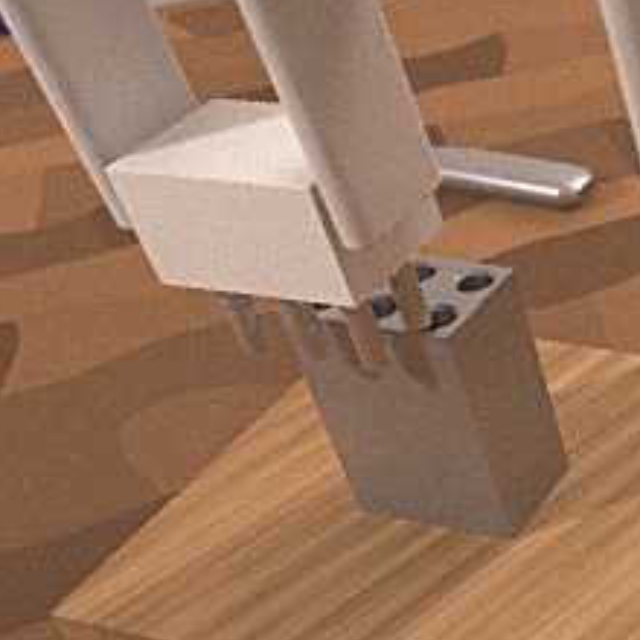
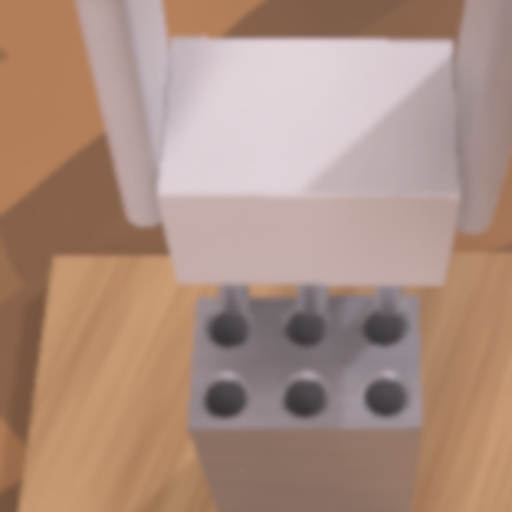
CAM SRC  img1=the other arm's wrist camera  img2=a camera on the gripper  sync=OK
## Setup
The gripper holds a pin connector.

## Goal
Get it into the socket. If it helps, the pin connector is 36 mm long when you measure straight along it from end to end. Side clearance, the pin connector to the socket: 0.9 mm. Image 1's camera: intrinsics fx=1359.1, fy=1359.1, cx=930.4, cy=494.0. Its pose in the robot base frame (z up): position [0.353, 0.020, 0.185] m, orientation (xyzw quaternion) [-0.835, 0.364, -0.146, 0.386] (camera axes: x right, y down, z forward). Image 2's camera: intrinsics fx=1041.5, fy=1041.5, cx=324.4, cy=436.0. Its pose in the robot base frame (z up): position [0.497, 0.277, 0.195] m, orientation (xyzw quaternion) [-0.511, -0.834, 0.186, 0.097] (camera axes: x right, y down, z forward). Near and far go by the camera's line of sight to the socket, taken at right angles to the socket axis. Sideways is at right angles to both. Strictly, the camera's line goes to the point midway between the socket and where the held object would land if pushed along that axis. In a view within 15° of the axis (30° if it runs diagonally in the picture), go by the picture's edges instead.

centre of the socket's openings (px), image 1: (397, 289)
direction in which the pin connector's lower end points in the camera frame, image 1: [0.07, 0.76, 0.64]
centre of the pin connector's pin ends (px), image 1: (339, 334)
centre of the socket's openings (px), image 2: (305, 360)
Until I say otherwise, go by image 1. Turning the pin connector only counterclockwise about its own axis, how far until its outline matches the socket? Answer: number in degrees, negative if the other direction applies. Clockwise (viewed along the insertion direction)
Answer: 0.0
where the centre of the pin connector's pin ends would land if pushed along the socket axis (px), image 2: (312, 271)
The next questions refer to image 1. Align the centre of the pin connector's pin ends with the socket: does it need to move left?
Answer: no
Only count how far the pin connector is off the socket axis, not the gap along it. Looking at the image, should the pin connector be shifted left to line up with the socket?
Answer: No
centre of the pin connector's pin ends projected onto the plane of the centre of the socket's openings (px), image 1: (340, 337)
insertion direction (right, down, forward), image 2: [0.03, 0.41, 0.91]
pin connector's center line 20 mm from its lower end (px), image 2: (311, 191)
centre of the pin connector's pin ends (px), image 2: (312, 269)
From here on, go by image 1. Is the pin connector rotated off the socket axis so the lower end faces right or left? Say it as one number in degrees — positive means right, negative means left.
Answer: +1.0
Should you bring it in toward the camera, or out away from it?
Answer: Out away from it
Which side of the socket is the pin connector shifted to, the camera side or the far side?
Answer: The camera side, 10.7 mm.
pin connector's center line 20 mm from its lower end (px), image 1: (296, 230)
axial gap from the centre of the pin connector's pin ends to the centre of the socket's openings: 0.0007 m
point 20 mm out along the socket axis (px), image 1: (362, 189)
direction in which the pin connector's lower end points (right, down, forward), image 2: [0.00, 0.40, 0.92]
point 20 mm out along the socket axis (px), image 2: (298, 289)
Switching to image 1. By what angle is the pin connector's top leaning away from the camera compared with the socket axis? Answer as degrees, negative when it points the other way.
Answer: +1.6
